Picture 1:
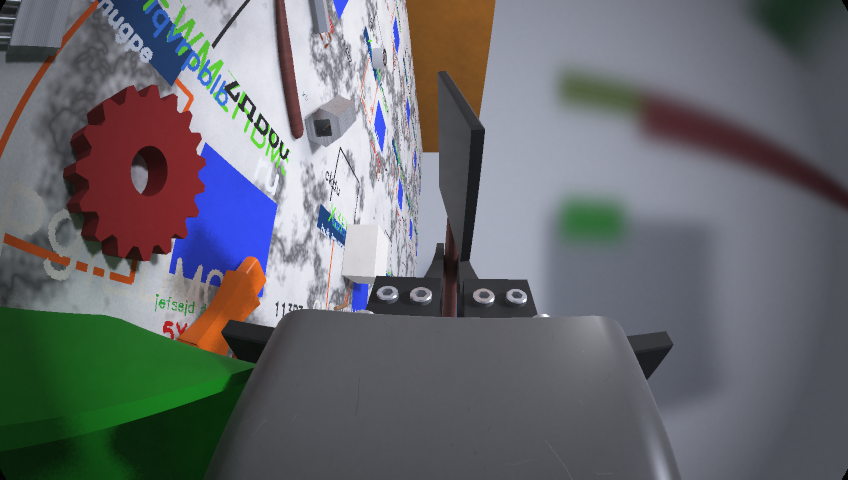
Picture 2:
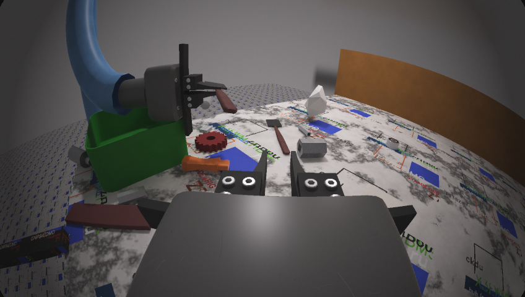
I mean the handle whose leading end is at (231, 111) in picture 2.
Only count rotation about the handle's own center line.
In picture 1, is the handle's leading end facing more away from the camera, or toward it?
away

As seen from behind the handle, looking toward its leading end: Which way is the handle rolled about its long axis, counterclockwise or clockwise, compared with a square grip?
counterclockwise

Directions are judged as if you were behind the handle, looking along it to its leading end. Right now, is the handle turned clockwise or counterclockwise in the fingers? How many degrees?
counterclockwise, 12°

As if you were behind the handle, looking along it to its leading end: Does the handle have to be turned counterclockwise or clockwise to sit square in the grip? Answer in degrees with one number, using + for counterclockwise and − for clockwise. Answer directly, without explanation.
-12
